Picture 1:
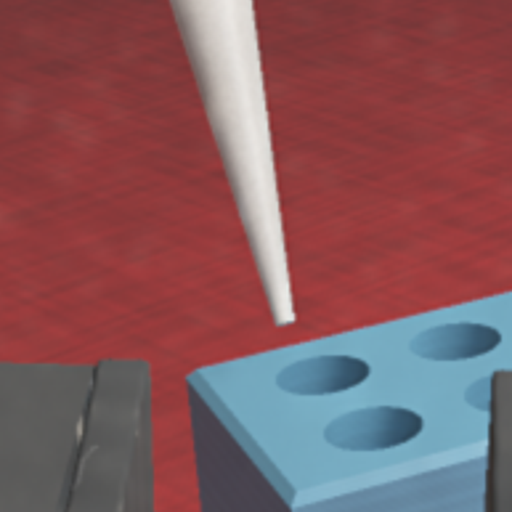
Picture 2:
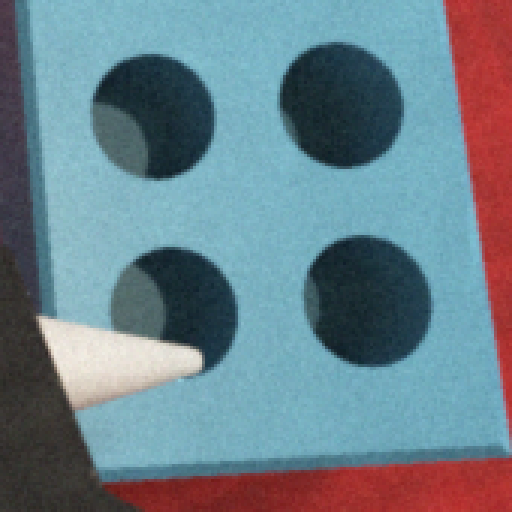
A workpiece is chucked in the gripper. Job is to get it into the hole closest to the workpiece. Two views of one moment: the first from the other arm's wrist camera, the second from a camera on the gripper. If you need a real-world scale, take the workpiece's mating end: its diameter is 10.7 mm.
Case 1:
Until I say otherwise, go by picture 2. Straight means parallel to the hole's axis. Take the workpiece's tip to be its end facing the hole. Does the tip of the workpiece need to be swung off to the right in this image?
No.
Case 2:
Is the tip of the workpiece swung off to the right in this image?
Yes.
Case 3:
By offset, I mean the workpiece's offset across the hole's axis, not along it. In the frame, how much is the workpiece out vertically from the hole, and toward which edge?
4.0 mm, toward the bottom edge
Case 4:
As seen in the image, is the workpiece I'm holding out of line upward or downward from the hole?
downward
